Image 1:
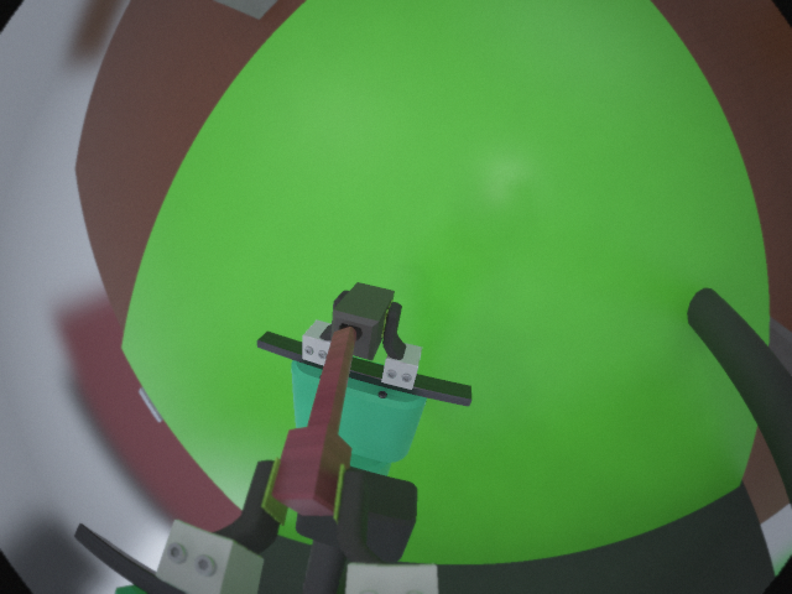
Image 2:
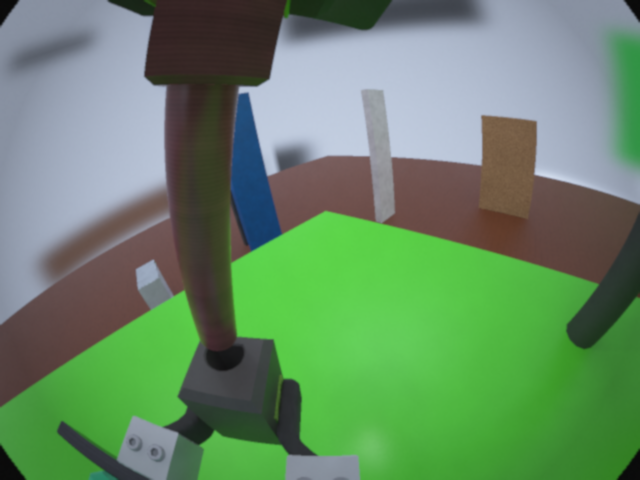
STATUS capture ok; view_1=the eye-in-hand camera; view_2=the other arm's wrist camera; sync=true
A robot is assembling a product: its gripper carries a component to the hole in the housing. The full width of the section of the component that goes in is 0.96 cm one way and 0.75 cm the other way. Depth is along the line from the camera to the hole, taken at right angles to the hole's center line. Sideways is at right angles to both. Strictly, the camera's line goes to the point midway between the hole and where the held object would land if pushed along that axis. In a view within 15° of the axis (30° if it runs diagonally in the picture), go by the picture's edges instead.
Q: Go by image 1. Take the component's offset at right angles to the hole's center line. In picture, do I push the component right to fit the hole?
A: Yes
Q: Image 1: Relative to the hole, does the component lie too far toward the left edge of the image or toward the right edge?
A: It lies too far toward the left edge.
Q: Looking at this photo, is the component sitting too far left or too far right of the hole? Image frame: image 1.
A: It's sitting too far left.
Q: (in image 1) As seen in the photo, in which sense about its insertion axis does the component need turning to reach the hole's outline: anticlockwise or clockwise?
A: clockwise
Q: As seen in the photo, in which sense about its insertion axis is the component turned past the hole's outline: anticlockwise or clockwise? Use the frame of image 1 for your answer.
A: anticlockwise
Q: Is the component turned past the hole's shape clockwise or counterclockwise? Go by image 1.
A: counterclockwise
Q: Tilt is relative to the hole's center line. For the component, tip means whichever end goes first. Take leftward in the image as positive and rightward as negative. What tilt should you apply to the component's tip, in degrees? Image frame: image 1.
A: -12°
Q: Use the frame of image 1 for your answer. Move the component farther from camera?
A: Yes
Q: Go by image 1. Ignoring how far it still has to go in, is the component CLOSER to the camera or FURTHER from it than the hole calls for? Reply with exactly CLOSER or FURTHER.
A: CLOSER
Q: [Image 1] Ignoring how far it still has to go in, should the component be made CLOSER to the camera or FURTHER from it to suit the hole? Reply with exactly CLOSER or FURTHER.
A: FURTHER
